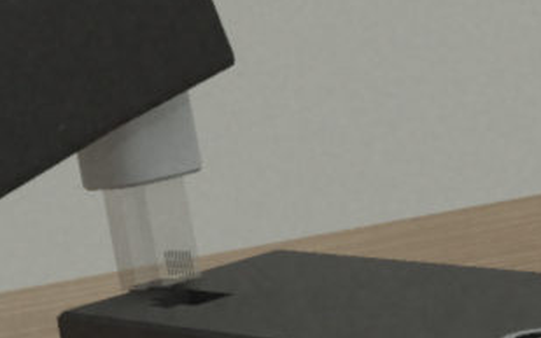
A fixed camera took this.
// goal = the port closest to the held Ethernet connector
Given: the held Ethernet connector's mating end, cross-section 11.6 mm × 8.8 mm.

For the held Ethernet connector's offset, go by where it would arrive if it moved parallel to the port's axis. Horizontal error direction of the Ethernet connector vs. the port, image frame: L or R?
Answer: L
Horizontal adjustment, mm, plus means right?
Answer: 3.7 mm
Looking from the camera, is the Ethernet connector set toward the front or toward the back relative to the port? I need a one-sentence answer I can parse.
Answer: It is set toward the back.
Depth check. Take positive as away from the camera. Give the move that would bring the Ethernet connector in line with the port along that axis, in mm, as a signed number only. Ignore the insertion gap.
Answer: -11.6
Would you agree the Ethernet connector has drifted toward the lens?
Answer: No
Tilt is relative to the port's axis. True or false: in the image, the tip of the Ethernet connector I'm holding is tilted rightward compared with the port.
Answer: True
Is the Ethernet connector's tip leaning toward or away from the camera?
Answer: It's leaning toward the camera.
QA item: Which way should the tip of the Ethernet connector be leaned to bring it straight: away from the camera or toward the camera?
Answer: The tip should be leaned 4.0° away from the camera.
